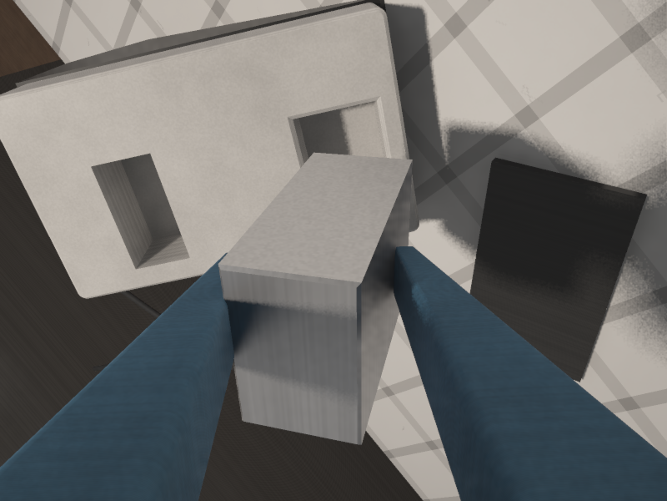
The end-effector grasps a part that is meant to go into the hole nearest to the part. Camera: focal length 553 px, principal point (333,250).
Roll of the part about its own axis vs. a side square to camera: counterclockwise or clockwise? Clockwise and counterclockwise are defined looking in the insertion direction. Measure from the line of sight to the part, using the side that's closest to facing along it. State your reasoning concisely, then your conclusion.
Across its tip, its midline runs from (319,217) to (406,226)
Square to the camera, that would run from (322,202) to (402,241)
So it's rolled about 23° counterclockwise
So: Counterclockwise
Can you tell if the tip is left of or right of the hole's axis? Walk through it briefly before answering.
Tip at (362,222), hole at (347,170)
Gap along the axis ≈ 42.3 mm
Pushed straight in, it lands at (353,173)
Its miss has a component of 5.7 px right
Scale that way ≈ 2.79 px/mm
Offset = 5.7 / 2.79 = 2.0 mm
So: Right
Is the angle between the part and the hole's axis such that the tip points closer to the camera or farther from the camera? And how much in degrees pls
0°
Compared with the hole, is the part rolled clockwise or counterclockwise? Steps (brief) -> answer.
Across its tip, its midline runs from (319,217) to (406,226)
Matched to the hole, that would run from (321,225) to (406,218)
So it's rolled about 11° clockwise
So: Clockwise
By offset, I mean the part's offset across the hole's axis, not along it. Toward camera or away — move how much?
1.8 mm toward the camera.
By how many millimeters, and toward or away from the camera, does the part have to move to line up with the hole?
1.8 mm toward the camera.
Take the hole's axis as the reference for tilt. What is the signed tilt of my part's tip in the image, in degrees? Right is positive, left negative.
17°
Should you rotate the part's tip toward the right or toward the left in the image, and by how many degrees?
Toward the left, 17°
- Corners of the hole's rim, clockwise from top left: (292,120), (377,101), (397,215), (320,231)
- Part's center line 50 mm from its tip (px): (311,325)
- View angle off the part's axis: 30°
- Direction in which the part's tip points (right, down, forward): [0.27, -0.49, 0.83]
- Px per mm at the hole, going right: 2.8
